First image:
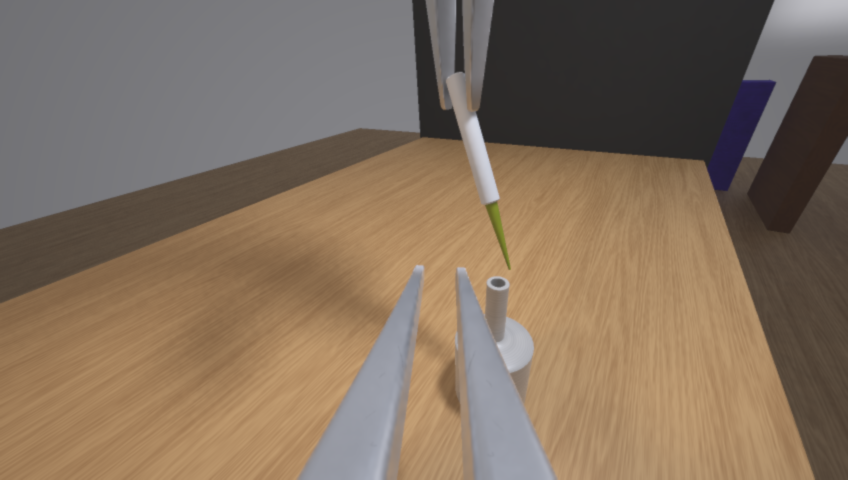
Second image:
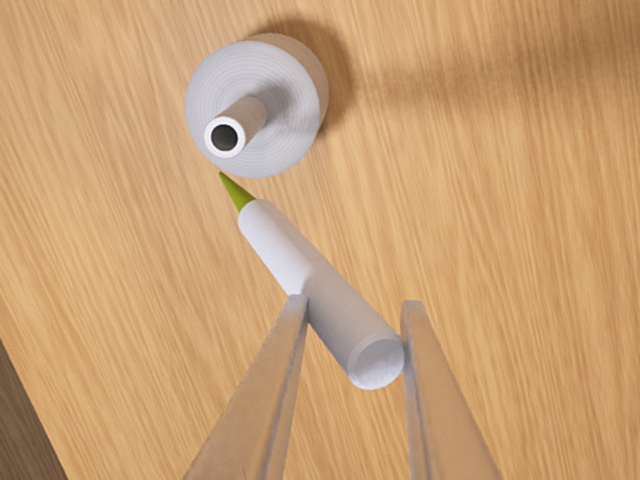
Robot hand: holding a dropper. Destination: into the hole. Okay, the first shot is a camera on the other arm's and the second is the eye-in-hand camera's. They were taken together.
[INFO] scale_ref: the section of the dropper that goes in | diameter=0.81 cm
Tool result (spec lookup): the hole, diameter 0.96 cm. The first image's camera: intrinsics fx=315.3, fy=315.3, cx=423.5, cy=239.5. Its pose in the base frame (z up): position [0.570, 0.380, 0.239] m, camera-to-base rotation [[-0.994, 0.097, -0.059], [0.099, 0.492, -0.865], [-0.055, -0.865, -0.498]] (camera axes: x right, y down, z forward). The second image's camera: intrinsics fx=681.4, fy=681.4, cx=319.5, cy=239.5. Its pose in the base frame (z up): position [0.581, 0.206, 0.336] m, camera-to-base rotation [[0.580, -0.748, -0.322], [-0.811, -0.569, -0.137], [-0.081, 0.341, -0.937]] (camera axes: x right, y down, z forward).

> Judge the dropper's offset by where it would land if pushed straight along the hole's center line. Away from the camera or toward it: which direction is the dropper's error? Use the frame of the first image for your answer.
Away from the camera.
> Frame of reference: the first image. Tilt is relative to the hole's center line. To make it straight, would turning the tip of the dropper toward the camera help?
No
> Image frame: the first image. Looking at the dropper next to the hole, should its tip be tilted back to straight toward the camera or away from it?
Its tip should be tilted back away from the camera.
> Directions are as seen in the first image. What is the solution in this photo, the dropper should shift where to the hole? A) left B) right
A
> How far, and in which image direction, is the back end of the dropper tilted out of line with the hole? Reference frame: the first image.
20° to the left
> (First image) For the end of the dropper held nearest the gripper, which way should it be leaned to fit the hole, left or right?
right
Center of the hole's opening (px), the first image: (498, 282)
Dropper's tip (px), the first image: (509, 269)
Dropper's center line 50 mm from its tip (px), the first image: (489, 197)
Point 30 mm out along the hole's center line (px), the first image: (501, 243)
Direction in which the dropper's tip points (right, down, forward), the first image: [0.30, 0.94, 0.14]
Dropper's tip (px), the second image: (220, 173)
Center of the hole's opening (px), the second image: (224, 137)
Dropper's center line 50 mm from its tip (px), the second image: (261, 222)
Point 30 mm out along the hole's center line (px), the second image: (203, 157)
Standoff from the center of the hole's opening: 5.1 mm
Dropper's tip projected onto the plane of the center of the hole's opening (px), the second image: (224, 170)
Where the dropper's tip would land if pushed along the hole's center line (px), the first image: (509, 275)
